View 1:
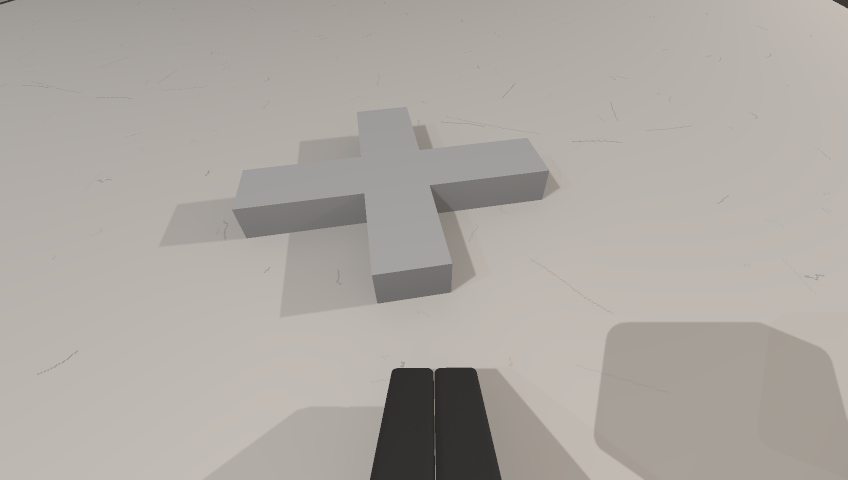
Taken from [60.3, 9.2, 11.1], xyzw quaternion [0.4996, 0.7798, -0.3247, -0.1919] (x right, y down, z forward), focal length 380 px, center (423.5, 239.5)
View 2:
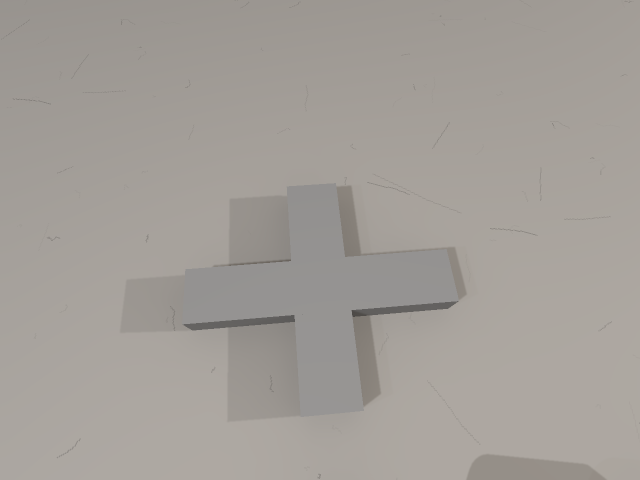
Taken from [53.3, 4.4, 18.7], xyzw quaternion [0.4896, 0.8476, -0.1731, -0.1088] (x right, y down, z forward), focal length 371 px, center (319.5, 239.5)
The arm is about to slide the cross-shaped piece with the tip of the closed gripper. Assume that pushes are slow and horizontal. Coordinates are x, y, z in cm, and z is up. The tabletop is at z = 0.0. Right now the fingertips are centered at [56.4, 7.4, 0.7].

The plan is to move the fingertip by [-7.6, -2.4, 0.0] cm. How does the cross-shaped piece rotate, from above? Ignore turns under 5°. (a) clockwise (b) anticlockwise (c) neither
b

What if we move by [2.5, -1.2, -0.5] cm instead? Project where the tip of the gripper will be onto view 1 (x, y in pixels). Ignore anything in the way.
[350, 467]

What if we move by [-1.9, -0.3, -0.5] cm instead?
[452, 339]
